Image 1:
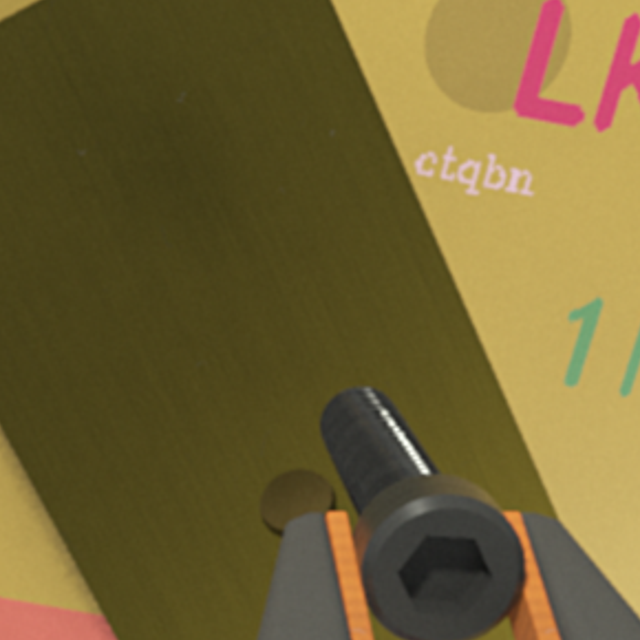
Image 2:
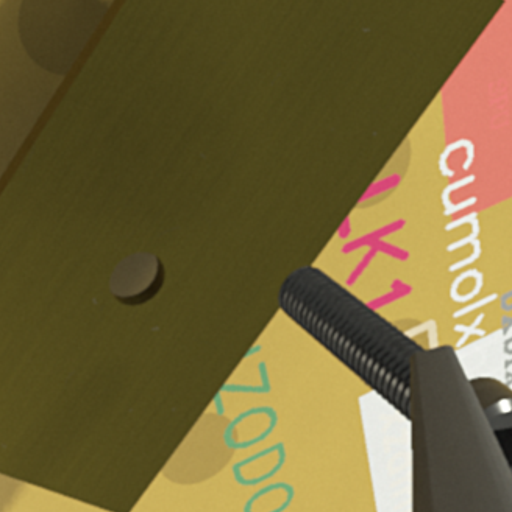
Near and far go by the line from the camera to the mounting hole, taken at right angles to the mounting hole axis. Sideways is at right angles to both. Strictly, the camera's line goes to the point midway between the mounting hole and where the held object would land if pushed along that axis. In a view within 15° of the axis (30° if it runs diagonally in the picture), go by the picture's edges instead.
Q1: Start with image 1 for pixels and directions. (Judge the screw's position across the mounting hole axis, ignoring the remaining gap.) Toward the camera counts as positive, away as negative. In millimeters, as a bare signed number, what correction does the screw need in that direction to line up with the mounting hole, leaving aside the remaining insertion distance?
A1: -13.8

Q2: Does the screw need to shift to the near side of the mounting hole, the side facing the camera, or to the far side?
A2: far

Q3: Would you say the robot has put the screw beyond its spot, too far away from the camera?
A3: No

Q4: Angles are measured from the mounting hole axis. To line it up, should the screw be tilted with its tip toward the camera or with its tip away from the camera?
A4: Tilt it 3° with its tip toward the camera.

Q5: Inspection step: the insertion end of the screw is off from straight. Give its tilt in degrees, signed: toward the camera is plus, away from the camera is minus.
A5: -3°

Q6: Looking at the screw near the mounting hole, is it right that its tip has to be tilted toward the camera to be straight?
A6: Yes

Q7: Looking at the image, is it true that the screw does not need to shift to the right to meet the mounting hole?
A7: Yes

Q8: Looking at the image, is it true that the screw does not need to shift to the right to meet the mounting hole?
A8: Yes

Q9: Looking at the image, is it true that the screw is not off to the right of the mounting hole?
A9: No
